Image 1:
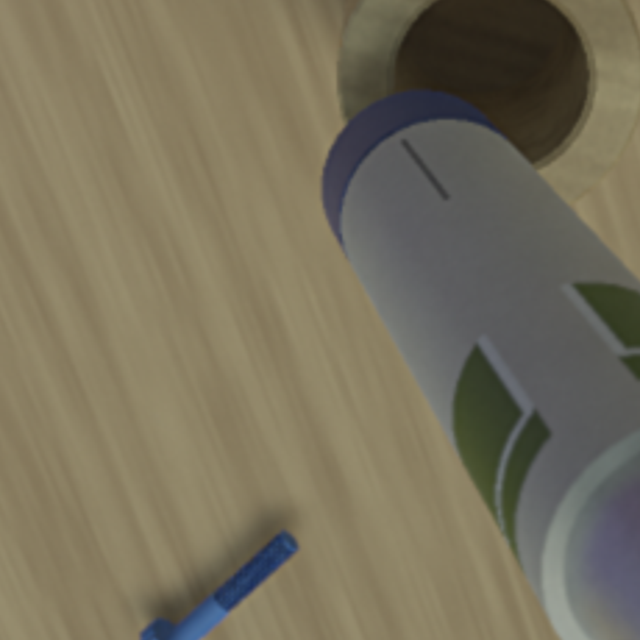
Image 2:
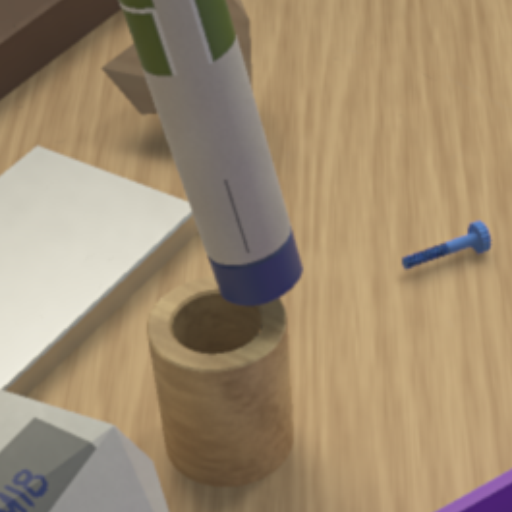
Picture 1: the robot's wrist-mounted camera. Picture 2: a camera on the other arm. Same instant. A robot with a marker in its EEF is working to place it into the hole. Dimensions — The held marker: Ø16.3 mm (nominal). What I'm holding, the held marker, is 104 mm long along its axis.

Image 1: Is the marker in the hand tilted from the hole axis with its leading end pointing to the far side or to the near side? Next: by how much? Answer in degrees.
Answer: Near side, 1°
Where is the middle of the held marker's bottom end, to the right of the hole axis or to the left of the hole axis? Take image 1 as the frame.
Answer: Left
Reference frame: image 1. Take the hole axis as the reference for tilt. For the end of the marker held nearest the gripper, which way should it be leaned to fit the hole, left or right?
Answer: left
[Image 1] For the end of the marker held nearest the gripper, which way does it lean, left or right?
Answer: right
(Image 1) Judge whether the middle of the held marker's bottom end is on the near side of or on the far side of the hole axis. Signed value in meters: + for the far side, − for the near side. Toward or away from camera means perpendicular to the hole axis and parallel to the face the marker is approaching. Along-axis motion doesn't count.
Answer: 0.0067
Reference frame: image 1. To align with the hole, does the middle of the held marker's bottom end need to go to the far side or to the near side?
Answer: Near side
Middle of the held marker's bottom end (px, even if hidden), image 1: (413, 180)
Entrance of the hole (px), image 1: (491, 81)
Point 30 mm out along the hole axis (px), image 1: (508, 184)
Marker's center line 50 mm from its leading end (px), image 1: (584, 413)
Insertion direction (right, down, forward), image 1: [-0.02, -0.30, 0.95]
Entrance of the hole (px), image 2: (216, 320)
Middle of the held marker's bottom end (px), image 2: (261, 281)
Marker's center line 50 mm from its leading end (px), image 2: (185, 41)
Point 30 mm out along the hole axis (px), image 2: (202, 192)
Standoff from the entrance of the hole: 0.0052 m
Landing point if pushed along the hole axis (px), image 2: (263, 302)
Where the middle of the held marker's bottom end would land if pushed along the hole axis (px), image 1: (413, 162)
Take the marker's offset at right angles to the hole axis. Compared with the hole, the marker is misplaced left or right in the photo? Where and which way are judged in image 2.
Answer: Right
